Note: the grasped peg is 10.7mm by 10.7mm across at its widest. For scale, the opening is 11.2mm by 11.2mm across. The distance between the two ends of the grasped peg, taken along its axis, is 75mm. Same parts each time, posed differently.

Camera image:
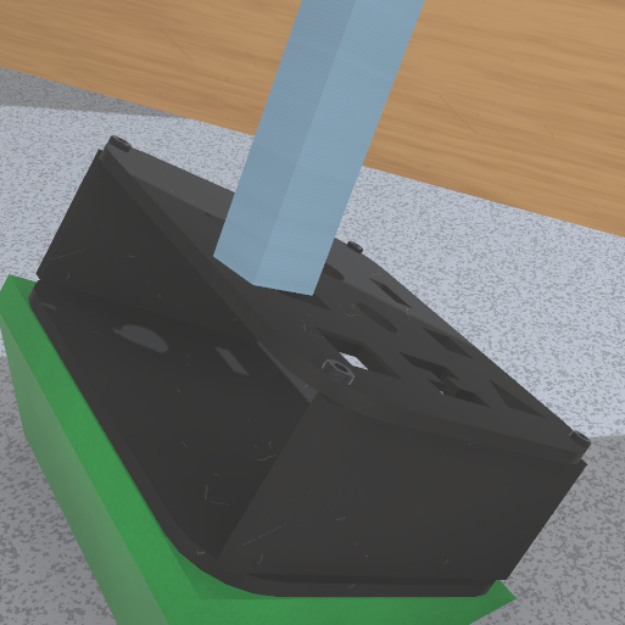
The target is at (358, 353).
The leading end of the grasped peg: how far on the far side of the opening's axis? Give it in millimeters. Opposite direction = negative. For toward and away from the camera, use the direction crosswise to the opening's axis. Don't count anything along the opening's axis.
-16
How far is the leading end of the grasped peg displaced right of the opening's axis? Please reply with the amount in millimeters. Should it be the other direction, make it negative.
-18
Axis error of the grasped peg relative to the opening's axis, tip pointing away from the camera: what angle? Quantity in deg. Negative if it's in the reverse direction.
0
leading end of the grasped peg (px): (263, 276)
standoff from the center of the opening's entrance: 7 mm

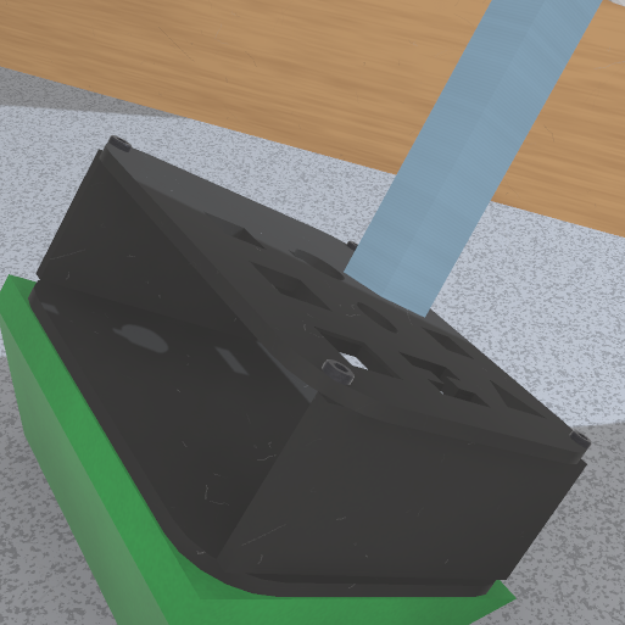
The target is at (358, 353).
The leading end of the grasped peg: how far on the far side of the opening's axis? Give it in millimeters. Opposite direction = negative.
-1
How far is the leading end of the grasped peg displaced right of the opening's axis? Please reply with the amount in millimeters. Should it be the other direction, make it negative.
-1
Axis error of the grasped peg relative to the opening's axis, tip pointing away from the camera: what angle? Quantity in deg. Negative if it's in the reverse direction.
-6
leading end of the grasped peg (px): (384, 294)
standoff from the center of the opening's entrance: 11 mm

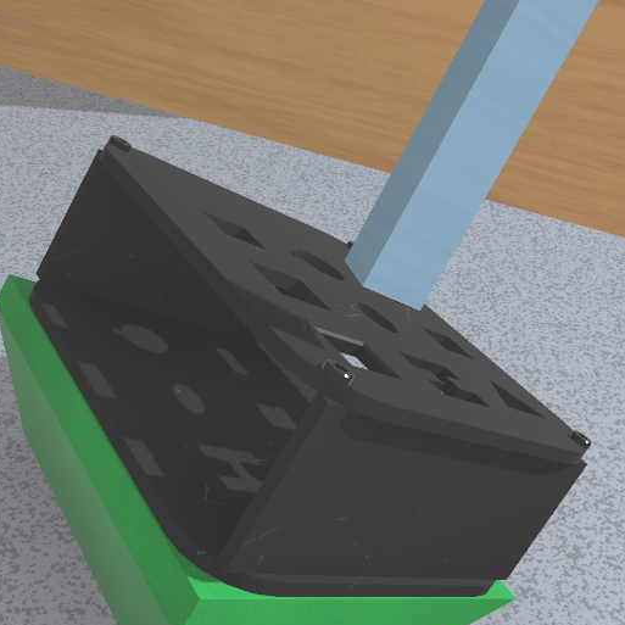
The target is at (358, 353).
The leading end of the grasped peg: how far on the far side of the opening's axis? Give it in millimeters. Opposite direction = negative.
-5
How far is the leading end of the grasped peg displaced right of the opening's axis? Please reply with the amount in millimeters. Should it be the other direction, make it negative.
-2
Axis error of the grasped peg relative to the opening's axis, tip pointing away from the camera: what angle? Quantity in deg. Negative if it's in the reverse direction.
3
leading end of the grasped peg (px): (381, 285)
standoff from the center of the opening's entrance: 13 mm

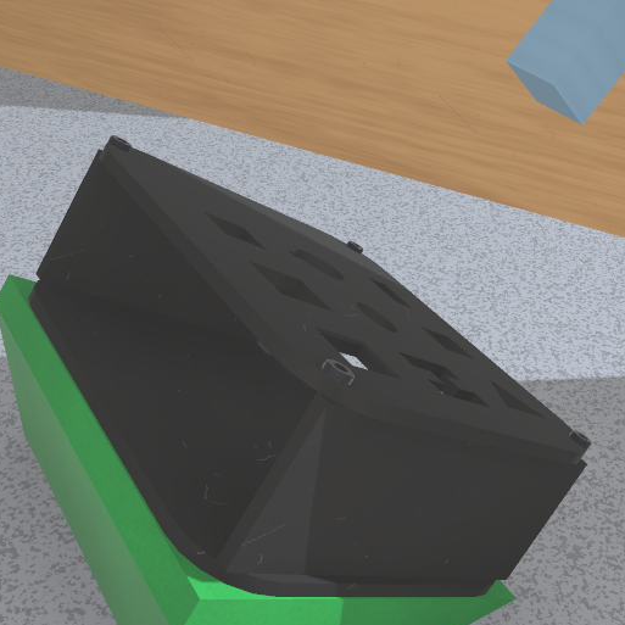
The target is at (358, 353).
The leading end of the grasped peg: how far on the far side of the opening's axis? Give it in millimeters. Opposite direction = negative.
-3
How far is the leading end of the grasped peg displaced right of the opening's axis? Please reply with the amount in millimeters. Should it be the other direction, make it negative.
4
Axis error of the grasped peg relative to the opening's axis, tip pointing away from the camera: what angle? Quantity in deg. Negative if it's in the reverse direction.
-7
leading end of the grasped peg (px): (544, 93)
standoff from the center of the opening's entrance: 50 mm
